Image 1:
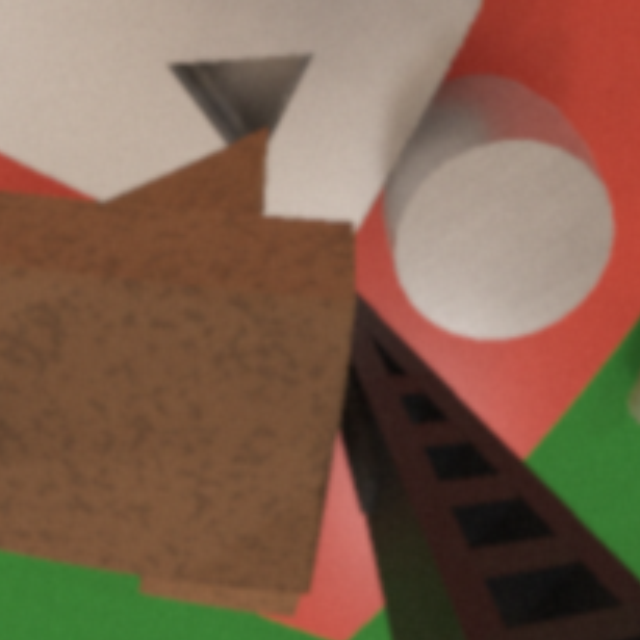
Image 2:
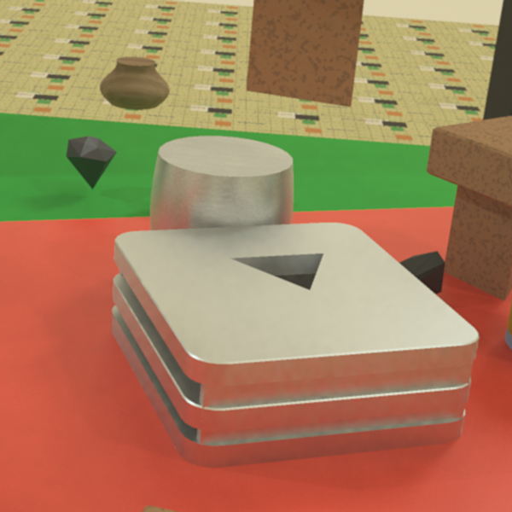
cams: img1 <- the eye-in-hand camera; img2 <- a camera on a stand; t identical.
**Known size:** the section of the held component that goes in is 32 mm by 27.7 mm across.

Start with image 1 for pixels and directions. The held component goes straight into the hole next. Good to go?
No. Twist the held component 22° clockwise, as seen from its back end. Then push it straight in.
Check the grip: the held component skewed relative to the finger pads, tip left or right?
right
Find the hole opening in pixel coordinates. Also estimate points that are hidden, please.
[243, 99]
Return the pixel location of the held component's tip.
[207, 213]
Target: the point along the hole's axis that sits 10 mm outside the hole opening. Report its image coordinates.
[238, 115]
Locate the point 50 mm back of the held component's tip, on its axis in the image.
[145, 404]
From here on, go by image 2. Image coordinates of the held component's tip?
[306, 92]
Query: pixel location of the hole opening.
[287, 266]
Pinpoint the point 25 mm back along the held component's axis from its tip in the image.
[315, 7]
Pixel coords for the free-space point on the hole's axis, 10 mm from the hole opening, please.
[290, 237]
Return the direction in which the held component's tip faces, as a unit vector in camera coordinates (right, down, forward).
[-0.07, 0.90, 0.42]
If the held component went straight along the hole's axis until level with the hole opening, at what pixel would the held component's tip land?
[287, 266]
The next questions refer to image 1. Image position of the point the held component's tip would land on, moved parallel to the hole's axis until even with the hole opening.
[243, 99]
